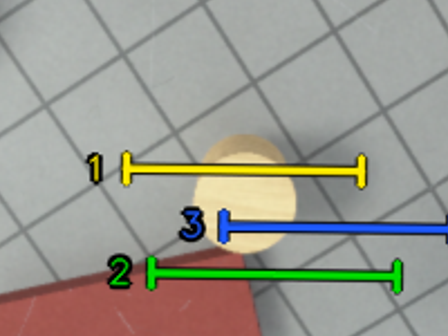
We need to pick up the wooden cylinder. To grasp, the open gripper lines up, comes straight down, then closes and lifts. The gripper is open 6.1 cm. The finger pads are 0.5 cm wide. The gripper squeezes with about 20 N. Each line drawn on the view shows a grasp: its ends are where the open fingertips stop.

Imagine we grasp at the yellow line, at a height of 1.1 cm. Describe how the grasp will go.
It's held firmly, and lifts cleanly.
